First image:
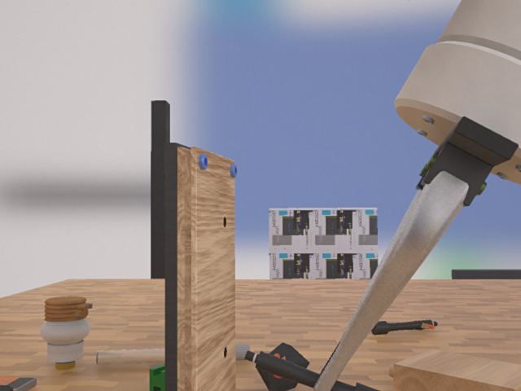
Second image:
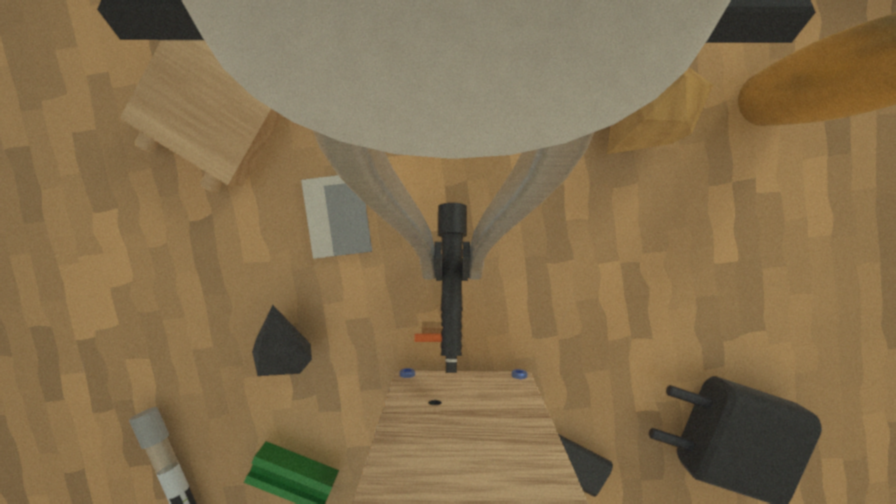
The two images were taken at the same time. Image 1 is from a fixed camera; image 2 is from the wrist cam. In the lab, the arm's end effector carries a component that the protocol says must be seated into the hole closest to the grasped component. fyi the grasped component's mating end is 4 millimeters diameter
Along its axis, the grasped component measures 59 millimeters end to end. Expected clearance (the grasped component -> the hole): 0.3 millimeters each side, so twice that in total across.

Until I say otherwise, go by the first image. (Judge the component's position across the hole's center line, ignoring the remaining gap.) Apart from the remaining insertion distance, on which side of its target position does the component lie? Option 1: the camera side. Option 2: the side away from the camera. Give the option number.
1
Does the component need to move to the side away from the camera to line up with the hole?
Yes
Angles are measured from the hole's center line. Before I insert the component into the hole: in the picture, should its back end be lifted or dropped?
Lifted
